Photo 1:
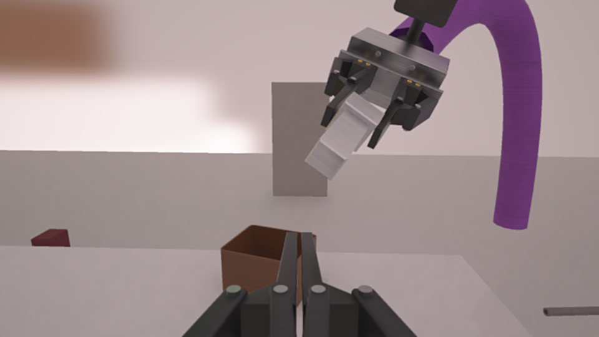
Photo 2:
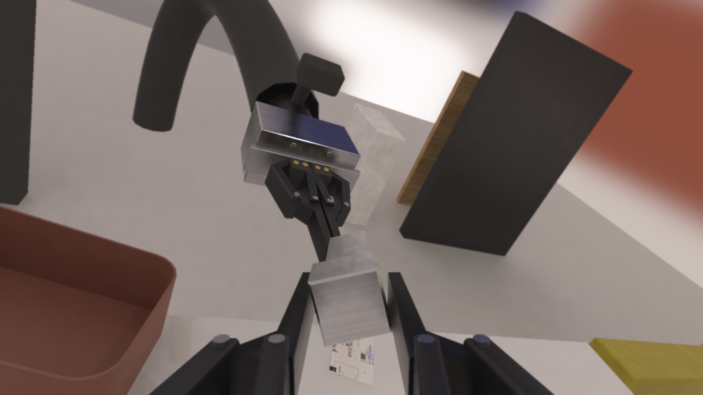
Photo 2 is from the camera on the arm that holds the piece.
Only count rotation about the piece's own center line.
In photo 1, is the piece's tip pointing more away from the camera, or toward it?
Toward
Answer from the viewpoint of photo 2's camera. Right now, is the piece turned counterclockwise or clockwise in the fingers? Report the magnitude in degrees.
13° counterclockwise
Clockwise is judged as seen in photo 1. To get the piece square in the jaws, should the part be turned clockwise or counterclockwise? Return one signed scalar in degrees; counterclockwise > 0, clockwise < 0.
13
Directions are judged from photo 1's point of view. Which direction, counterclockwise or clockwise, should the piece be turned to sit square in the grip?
Counterclockwise
